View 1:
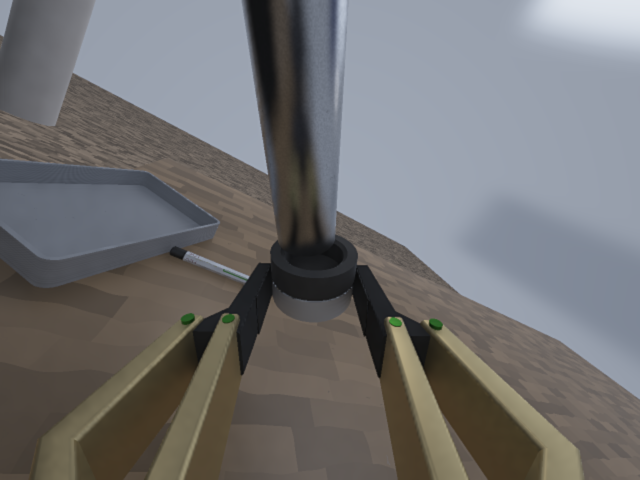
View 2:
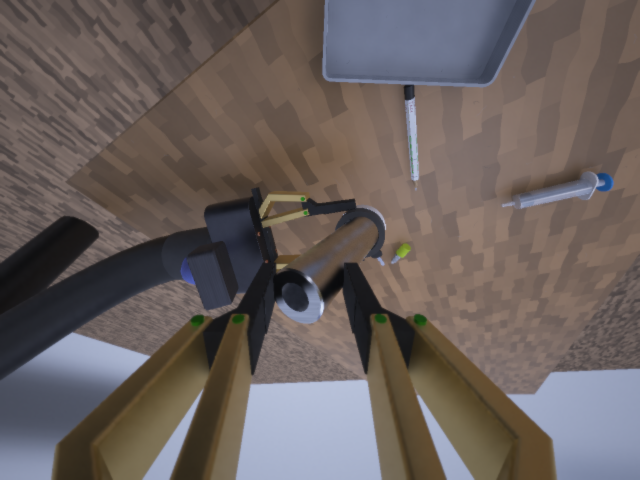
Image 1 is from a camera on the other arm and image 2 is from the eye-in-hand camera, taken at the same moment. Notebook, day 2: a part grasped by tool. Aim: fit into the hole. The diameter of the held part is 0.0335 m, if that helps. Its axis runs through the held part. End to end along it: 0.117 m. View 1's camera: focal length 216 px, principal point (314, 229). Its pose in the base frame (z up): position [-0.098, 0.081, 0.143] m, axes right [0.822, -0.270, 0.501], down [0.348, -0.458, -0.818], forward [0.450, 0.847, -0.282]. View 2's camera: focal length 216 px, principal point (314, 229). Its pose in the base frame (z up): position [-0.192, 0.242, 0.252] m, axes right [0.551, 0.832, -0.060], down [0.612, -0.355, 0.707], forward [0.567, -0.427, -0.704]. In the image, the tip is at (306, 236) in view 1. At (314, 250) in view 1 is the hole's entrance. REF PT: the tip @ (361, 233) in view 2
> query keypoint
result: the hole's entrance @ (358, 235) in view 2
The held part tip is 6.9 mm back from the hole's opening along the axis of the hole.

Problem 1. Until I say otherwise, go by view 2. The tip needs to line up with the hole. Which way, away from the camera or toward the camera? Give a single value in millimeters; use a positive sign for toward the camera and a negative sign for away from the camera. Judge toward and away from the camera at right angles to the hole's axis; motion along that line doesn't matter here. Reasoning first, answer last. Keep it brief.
View 2: tip at (361, 233), hole at (358, 235)
View 1: tip at (306, 236), hole at (314, 250)
Let g be the gap along the axis, d the offset away from view 2's camera, and s the offset to the right in view 2
s ≈ 1.3 mm
In view 2 it looks -3.0 mm out along the axis: 0.37 g + 0.93 d - 0.01 s = -3.0
In view 1 it looks 7.7 mm out along the axis: 0.85 g - 0.21 d + 0.48 s = 7.7
Solving: g = 6.9 mm, d = -5.9 mm
Answer: -5.9
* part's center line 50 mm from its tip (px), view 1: (302, 150)
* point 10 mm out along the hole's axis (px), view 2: (357, 239)
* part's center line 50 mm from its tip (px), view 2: (341, 251)
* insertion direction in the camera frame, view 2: [0.30, -0.32, 0.90]
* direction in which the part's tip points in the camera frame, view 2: [0.48, -0.28, 0.83]
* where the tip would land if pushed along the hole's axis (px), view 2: (361, 230)
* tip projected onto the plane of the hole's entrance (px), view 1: (306, 246)
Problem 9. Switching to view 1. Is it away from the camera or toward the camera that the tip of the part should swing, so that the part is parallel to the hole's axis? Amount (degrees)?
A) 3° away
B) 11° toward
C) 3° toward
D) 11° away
B
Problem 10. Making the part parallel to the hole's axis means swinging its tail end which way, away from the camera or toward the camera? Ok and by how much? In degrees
away, 11°
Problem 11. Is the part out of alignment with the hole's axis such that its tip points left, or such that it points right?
right
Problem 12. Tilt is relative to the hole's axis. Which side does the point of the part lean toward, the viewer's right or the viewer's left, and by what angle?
The viewer's right, 3°
